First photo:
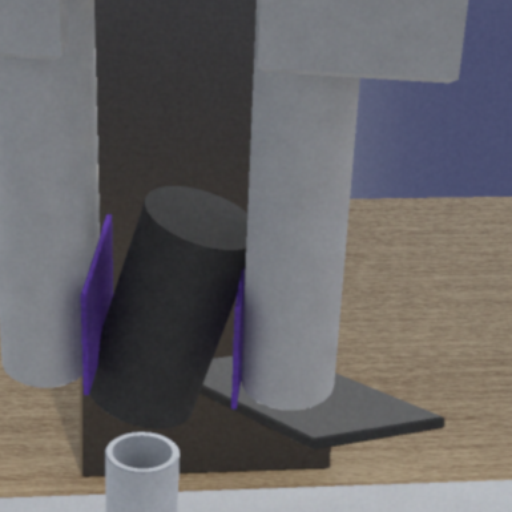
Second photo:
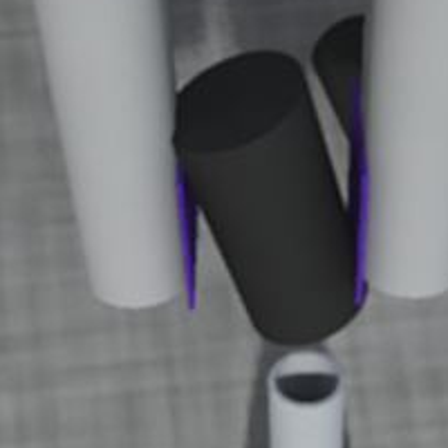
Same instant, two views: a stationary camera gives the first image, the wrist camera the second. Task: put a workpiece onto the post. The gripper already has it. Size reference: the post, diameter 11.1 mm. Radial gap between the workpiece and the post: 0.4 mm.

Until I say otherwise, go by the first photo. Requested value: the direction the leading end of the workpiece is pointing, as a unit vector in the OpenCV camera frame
[-0.27, 0.82, 0.51]

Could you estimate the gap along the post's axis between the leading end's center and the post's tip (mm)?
12 mm

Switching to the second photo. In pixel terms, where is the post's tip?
[306, 378]

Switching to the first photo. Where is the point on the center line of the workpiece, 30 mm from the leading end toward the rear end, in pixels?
[201, 219]

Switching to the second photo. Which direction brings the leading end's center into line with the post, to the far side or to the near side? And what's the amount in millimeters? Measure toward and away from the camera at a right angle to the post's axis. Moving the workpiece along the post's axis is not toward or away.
near side, 3 mm

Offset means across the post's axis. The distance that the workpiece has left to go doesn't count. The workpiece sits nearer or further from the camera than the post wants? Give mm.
Further, 3 mm.

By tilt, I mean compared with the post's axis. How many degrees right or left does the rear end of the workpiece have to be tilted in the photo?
16° right.

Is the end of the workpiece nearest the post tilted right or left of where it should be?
right

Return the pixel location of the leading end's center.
[308, 300]

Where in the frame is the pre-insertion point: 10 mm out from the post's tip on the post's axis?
[307, 327]

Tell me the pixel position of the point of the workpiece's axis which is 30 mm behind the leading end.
[234, 103]

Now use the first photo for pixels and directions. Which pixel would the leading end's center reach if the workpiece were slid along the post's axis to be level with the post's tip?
[137, 462]

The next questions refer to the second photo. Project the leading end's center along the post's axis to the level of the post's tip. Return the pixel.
[308, 362]

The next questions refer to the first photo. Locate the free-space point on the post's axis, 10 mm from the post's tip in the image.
[143, 394]

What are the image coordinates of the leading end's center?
[138, 395]

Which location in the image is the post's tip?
[142, 451]

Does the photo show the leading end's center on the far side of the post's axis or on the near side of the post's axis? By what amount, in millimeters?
near side, 3 mm

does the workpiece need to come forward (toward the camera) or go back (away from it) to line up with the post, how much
back, 3 mm
